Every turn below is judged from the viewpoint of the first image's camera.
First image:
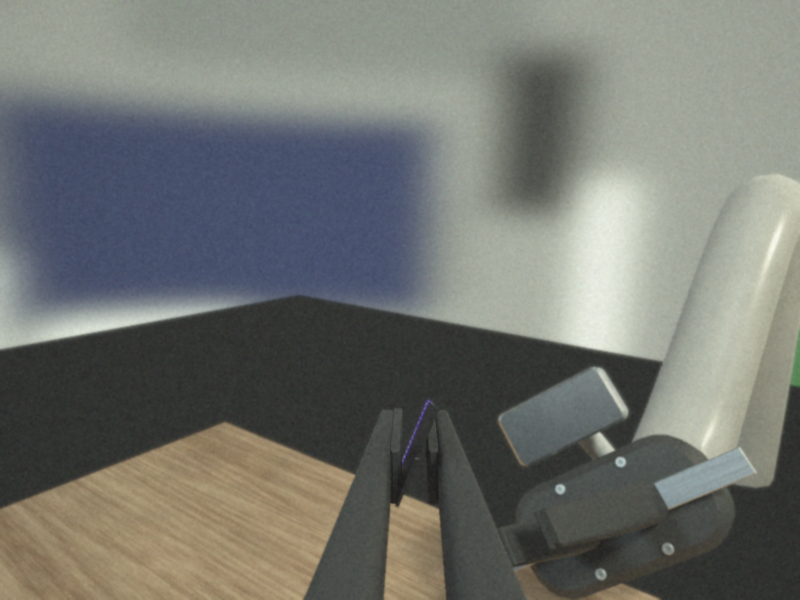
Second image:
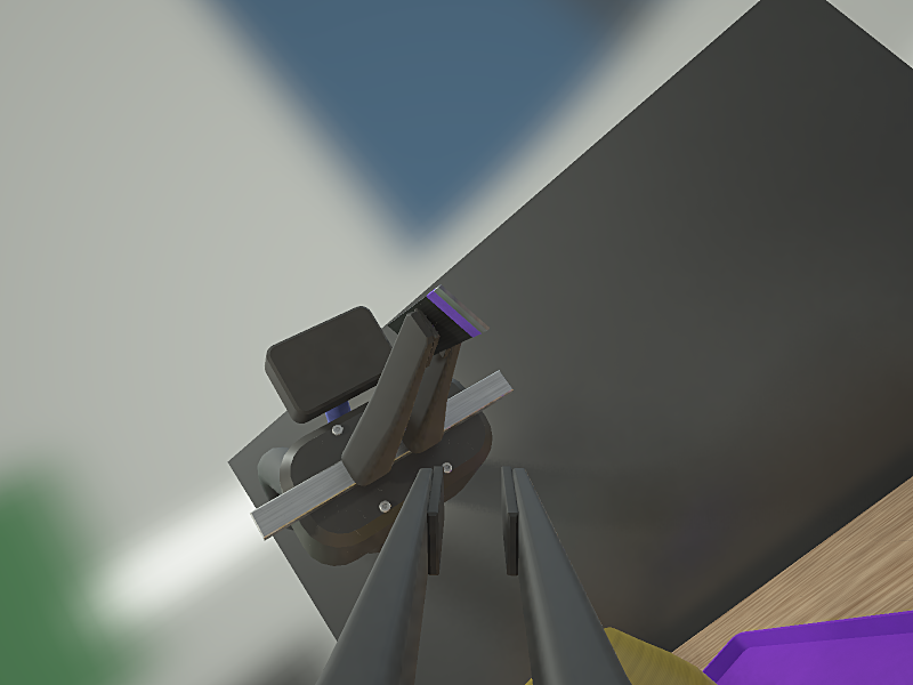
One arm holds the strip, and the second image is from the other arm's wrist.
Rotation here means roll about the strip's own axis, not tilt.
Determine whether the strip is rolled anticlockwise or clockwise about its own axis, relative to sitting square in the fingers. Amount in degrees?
clockwise, 23 degrees
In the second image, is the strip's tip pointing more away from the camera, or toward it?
toward
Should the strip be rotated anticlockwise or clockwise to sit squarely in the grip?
anticlockwise
